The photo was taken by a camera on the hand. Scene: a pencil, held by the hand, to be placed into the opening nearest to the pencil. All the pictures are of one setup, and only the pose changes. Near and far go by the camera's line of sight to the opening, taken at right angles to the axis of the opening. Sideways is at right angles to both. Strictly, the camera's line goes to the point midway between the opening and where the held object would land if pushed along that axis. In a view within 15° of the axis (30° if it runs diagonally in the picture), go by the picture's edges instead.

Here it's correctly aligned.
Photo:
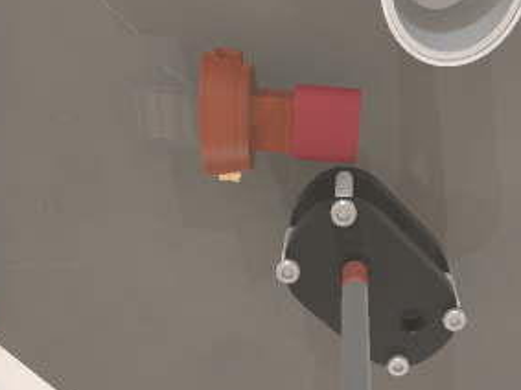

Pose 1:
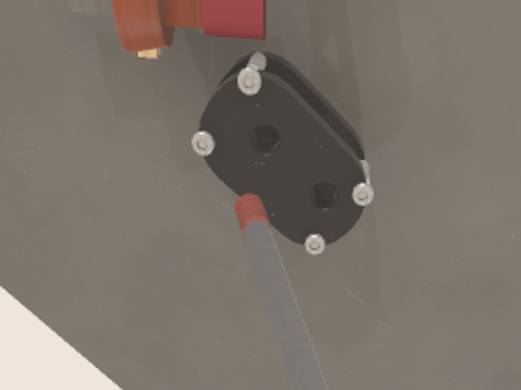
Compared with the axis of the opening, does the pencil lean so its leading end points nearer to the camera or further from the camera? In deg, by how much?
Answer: 7 degrees nearer
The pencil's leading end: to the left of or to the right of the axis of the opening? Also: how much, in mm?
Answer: 0.6 mm right
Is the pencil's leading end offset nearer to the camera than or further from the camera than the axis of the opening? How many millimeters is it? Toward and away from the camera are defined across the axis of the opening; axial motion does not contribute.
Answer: 1.5 mm further
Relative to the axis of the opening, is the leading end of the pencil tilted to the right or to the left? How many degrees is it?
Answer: 21 degrees left
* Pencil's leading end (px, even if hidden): x=248, y=204

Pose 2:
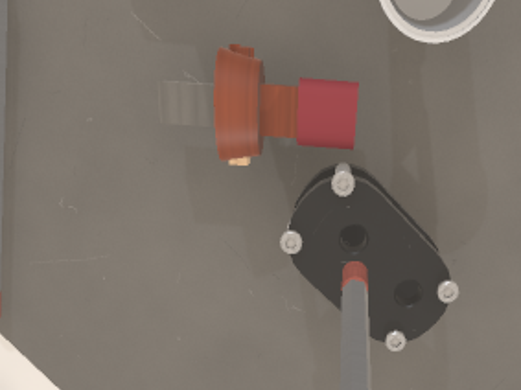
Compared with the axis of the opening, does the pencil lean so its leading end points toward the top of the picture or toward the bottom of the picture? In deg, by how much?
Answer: 11 degrees up
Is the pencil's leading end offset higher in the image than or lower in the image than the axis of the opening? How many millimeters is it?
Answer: 4.0 mm lower
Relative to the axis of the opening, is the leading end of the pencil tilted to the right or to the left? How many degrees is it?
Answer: 1 degree right
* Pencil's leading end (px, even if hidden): x=354, y=271

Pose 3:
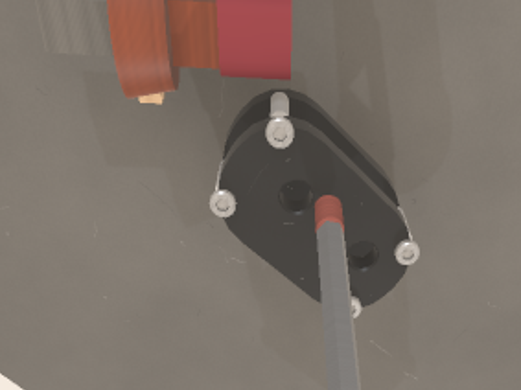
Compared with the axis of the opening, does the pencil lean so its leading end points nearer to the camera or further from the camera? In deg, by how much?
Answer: 11 degrees nearer
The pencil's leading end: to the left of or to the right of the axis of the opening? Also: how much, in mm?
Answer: 8.1 mm right
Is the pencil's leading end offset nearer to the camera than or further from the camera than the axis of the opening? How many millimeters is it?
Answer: 2.1 mm further
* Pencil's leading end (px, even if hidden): x=327, y=205

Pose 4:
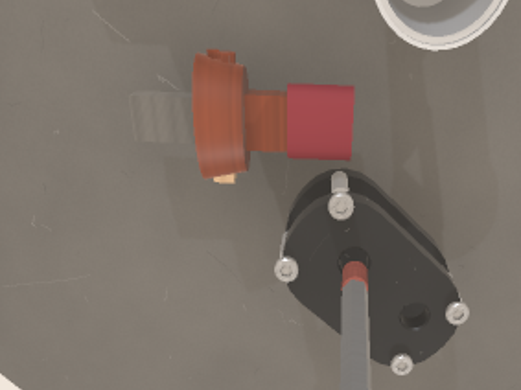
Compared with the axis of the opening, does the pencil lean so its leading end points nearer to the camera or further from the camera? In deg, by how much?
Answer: 4 degrees nearer
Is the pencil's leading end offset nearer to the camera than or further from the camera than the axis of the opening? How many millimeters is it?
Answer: 2.1 mm further
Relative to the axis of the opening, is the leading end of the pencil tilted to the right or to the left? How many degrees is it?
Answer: 2 degrees right
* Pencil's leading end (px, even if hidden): x=354, y=271
